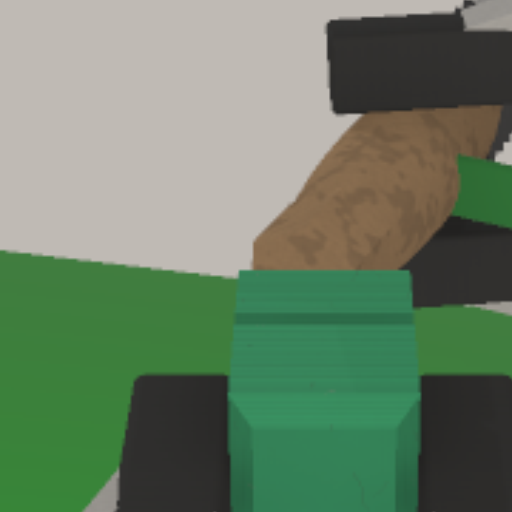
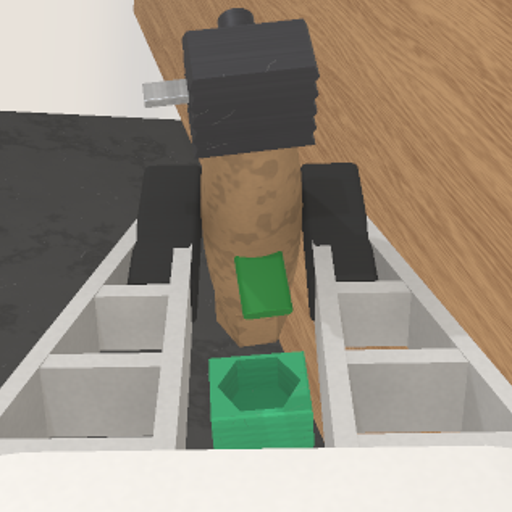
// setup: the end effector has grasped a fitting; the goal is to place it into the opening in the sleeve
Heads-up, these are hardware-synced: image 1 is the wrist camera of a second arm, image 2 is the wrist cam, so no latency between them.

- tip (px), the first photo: (301, 284)
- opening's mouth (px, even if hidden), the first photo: (324, 352)
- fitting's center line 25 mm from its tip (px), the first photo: (384, 189)
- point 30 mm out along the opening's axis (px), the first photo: (324, 212)
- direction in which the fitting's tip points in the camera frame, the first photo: [-0.35, 0.43, -0.83]
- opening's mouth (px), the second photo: (259, 383)
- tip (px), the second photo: (253, 317)
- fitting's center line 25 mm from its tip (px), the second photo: (252, 237)
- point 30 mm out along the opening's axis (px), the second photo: (250, 246)
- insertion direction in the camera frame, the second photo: [0.05, 0.86, 0.51]
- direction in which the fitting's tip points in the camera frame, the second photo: [0.01, 0.63, 0.78]
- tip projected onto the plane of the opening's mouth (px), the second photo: (257, 374)
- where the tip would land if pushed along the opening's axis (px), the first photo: (299, 350)
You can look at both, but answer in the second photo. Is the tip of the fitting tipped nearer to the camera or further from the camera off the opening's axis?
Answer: further
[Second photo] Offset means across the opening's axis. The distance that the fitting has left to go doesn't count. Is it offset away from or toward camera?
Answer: Away
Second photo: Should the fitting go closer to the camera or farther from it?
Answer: Closer
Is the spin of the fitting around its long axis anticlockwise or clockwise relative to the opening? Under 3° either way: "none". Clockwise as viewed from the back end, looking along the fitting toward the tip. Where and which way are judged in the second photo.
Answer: anticlockwise
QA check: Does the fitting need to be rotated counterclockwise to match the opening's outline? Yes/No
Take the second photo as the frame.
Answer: No
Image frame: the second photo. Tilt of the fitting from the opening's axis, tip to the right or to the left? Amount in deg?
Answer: 1° left
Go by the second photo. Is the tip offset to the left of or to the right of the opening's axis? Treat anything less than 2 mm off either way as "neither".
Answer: neither
